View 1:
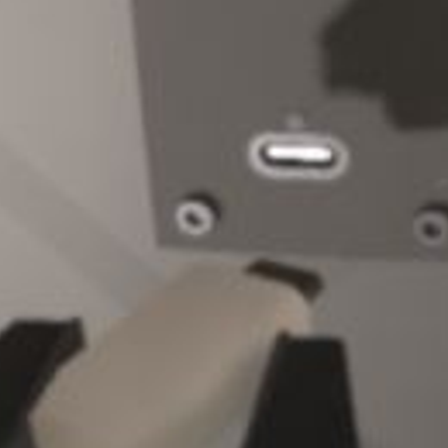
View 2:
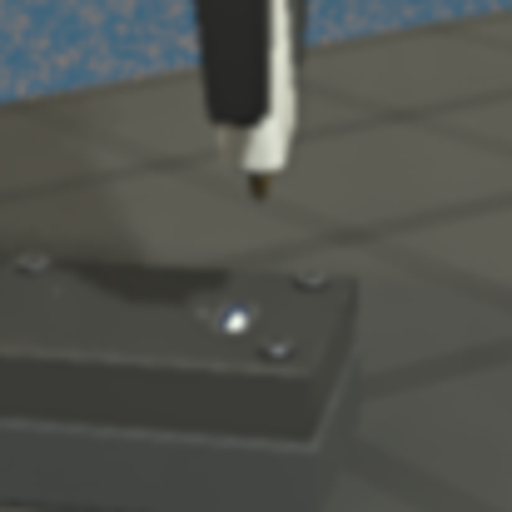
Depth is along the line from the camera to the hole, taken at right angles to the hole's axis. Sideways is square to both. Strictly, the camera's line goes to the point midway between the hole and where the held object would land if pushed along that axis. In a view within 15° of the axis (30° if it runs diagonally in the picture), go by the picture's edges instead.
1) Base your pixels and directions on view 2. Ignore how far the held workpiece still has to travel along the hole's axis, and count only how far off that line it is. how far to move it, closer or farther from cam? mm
closer, 1.3 mm
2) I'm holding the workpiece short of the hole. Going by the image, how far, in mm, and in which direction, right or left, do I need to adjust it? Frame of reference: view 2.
4.0 mm, left
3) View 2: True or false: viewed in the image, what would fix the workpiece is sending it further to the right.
False
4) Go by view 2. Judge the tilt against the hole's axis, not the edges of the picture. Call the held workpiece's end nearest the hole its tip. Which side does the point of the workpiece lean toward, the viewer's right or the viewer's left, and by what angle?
The viewer's right, 4.5°
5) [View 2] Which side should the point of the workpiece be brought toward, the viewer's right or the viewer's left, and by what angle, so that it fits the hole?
The viewer's left, 4.5°
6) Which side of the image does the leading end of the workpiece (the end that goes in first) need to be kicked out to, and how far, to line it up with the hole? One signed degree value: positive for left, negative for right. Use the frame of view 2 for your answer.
4.5°
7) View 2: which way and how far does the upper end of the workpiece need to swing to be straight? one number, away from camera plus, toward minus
+21.3°
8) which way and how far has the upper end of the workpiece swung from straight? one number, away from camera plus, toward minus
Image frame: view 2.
-21.3°
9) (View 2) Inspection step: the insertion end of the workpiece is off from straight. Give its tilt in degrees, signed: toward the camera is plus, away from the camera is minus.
-21.3°
